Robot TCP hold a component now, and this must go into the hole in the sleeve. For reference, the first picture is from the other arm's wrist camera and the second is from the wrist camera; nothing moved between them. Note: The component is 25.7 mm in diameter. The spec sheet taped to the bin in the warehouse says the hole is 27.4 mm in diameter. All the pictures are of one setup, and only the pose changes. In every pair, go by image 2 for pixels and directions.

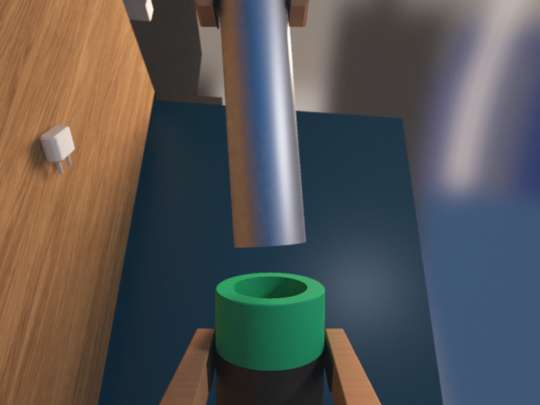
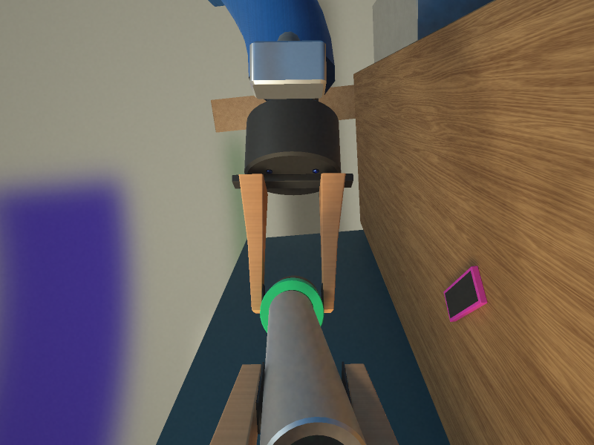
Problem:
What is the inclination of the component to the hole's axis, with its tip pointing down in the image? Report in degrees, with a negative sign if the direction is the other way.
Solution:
-7
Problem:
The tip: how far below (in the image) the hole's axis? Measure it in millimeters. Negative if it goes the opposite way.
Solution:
-2.3
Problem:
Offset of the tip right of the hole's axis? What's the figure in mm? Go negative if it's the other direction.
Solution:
-0.1
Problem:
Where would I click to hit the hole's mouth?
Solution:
(291, 312)
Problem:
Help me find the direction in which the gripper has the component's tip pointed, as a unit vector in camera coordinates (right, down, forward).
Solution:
[-0.06, -0.03, 1.00]

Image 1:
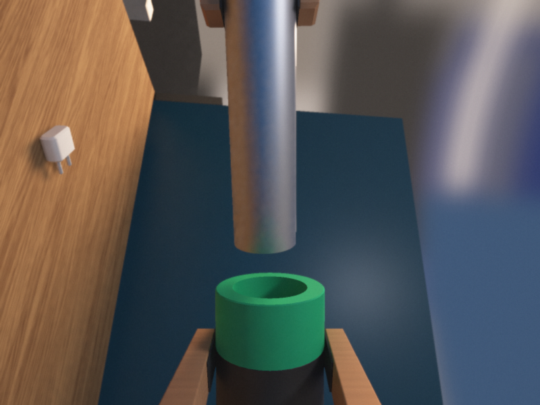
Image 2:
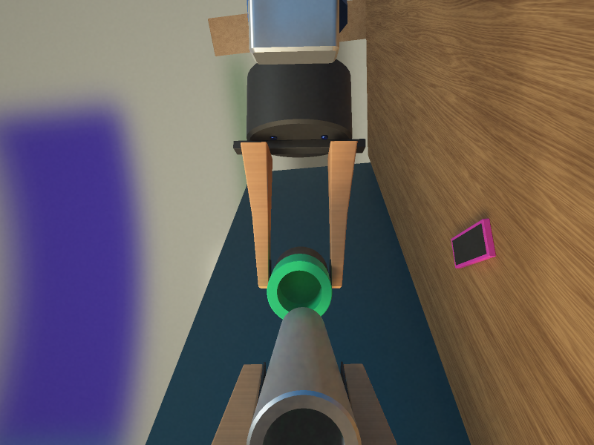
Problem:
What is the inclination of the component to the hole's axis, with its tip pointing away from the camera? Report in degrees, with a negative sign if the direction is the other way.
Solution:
11
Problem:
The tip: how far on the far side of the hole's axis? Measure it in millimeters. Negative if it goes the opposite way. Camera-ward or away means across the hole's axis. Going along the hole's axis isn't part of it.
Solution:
17.7
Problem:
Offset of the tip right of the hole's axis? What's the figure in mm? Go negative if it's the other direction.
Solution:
3.1
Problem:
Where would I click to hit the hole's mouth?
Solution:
(299, 292)
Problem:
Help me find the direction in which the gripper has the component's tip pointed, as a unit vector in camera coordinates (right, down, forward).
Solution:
[0.01, 0.09, 1.00]

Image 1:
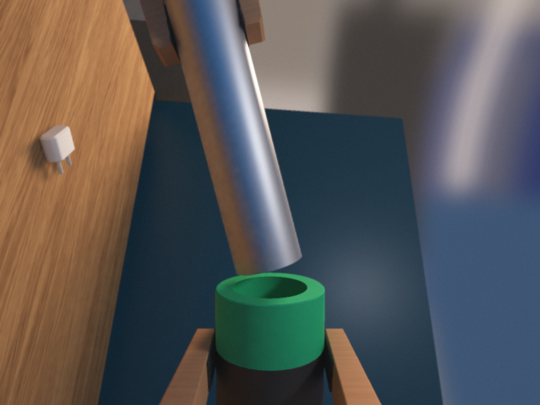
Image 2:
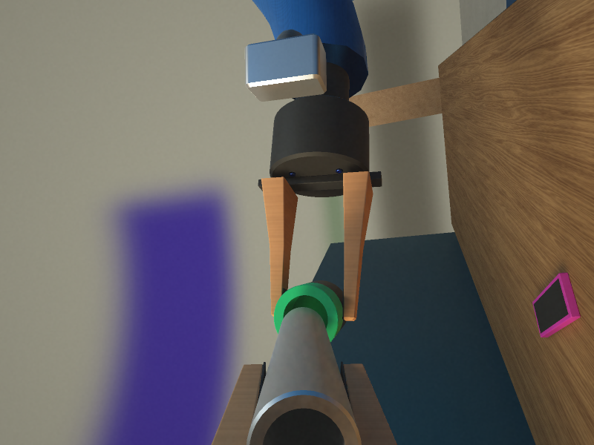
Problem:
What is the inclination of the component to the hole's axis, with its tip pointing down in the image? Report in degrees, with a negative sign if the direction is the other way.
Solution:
-1
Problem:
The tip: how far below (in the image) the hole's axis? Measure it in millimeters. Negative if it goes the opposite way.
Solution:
5.2
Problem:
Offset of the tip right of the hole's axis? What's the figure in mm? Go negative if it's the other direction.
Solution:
0.4
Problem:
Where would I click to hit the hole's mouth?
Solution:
(305, 318)
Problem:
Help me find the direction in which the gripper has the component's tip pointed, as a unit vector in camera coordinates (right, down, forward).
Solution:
[0.01, 0.09, 1.00]

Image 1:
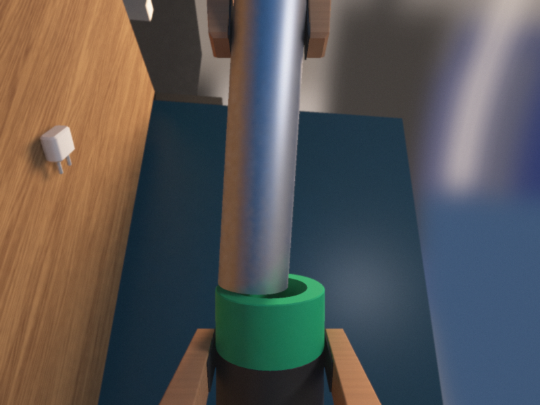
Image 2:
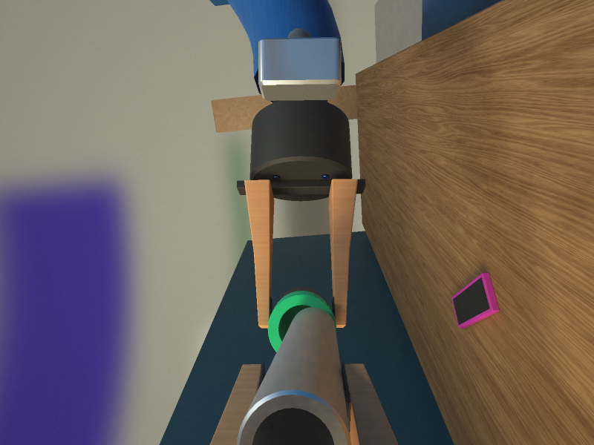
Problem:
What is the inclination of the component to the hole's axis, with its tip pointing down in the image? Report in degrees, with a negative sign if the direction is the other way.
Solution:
0
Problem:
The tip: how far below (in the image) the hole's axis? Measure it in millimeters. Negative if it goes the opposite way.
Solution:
0.3
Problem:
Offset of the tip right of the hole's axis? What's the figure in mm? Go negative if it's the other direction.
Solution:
6.2
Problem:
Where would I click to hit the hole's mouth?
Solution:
(302, 329)
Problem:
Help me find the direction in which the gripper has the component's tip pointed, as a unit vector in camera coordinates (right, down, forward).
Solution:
[0.08, 0.09, 0.99]

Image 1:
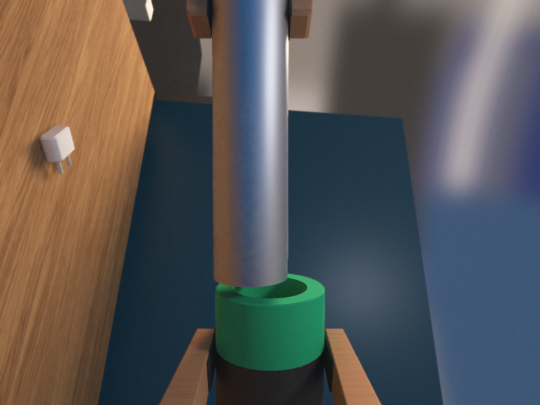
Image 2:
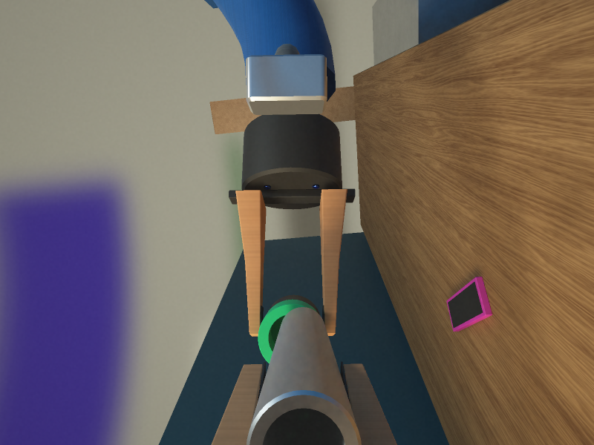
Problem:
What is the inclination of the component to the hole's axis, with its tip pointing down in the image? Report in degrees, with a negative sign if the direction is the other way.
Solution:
0
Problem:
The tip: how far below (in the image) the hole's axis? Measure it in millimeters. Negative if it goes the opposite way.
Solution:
-5.8
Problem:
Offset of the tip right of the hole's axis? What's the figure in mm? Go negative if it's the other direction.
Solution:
6.6
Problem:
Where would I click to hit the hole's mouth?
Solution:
(291, 337)
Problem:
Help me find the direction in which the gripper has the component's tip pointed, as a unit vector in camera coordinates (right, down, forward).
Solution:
[0.01, 0.09, 1.00]

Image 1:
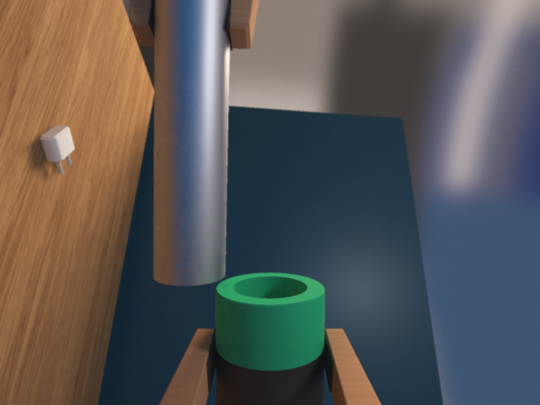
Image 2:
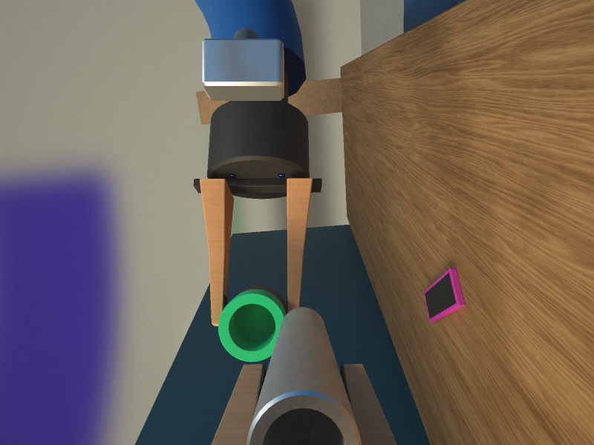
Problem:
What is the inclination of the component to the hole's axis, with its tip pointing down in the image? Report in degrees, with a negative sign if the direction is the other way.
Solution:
1
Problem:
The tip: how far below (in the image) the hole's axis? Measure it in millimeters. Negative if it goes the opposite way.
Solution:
0.5
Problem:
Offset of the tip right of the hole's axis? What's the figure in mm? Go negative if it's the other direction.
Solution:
29.5
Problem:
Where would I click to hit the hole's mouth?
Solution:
(252, 327)
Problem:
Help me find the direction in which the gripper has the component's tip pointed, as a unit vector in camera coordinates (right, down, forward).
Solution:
[0.01, 0.09, 1.00]
